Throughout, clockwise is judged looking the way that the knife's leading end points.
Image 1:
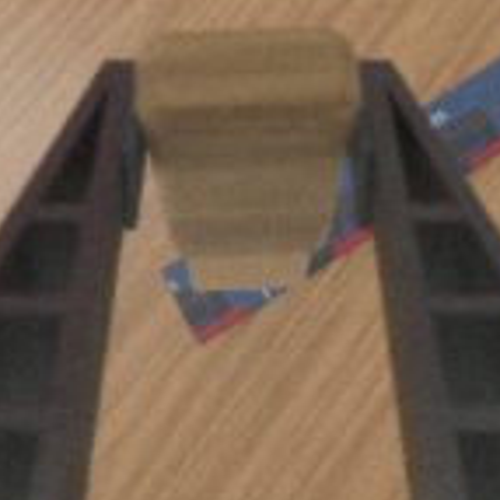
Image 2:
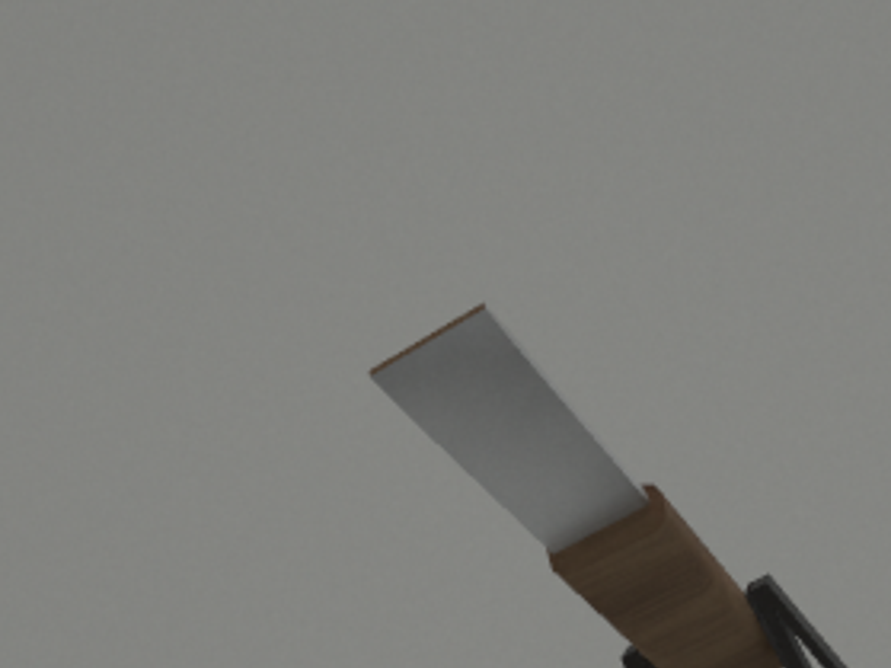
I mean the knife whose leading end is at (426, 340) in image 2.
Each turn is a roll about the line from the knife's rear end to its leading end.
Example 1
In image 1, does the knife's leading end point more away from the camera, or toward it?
Away
